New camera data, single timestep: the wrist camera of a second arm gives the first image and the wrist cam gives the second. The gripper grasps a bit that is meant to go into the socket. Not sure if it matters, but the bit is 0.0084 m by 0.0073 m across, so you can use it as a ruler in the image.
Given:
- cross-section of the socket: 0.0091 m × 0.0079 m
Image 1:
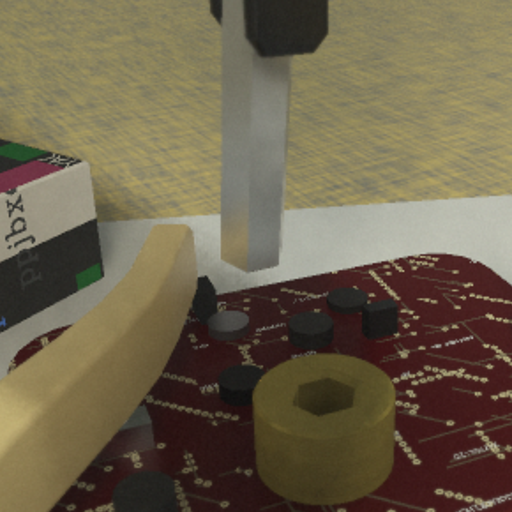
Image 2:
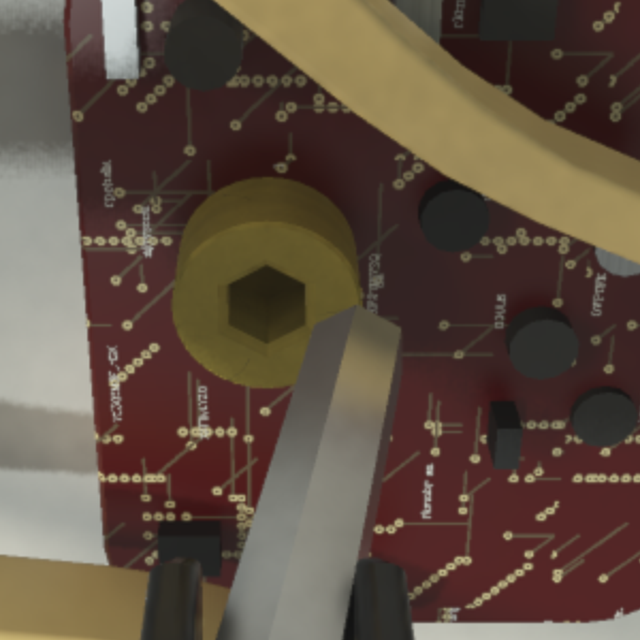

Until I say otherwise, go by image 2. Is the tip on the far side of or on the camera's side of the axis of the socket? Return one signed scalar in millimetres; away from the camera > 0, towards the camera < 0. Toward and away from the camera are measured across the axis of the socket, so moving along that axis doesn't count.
-6

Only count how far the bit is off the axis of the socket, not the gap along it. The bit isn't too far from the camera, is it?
No, it isn't.

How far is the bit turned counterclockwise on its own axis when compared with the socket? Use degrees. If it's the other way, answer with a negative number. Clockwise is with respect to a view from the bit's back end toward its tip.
4

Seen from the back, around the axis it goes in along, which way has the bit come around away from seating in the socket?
Counterclockwise

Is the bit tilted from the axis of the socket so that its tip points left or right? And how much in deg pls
11° right

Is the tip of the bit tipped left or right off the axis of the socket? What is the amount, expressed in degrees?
11° right

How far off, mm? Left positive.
-8 mm

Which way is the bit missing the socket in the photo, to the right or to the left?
It's missing it to the right.

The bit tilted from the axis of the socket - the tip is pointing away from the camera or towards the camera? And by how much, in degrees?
0°
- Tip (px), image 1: (252, 255)
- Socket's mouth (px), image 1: (324, 391)
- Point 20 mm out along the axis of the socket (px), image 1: (322, 257)
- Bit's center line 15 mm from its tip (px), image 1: (255, 154)
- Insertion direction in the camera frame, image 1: [-0.02, 0.90, 0.44]
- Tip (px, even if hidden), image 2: (359, 344)
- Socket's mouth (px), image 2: (267, 309)
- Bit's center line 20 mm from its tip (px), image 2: (322, 493)
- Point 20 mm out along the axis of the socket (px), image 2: (265, 424)
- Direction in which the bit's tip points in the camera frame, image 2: [0.18, -0.44, 0.88]
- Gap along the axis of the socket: 18 mm
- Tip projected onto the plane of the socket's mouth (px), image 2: (348, 250)
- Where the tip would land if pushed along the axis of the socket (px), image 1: (258, 371)

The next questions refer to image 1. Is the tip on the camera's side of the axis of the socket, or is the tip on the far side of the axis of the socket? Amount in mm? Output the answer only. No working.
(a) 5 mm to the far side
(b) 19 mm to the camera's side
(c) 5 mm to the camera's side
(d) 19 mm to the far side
a

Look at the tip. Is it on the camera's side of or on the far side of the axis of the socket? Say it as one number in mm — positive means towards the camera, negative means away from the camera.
-5
